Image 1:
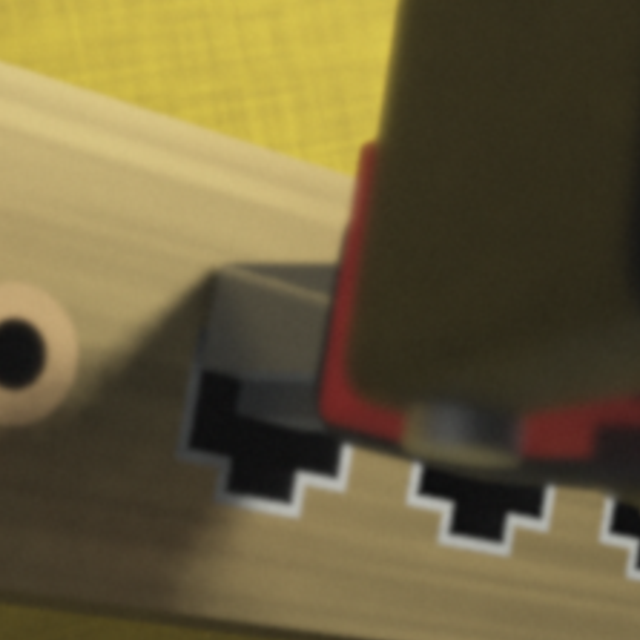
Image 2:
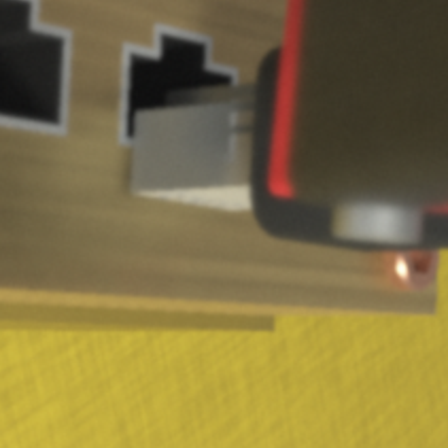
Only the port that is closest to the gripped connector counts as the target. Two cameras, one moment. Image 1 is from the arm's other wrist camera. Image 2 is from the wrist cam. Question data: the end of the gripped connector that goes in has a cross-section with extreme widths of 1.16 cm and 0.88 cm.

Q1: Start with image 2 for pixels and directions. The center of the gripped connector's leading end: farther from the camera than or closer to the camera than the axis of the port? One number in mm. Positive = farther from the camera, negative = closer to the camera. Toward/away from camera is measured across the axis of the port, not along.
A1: -0.5

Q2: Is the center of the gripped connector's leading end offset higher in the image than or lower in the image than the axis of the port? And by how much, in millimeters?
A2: lower, 4.8 mm

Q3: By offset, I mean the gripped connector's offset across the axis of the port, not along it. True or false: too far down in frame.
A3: True

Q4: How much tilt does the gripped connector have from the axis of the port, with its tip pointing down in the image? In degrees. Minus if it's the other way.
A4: 0.0
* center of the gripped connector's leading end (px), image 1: (283, 336)
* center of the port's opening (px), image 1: (273, 411)
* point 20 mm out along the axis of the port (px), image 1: (482, 426)
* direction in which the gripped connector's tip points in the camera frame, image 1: [-0.72, -0.04, 0.69]
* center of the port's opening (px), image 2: (180, 104)
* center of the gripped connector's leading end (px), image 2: (182, 162)
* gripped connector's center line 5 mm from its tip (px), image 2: (227, 159)
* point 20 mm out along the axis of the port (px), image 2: (369, 86)
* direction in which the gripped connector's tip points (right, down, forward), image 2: [-0.84, 0.05, 0.54]
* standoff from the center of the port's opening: 0.2 mm
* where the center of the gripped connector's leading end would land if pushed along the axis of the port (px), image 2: (181, 162)
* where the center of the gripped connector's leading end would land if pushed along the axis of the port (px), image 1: (281, 336)

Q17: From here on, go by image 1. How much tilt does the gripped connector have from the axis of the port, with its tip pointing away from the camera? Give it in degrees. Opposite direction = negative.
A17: 0.0
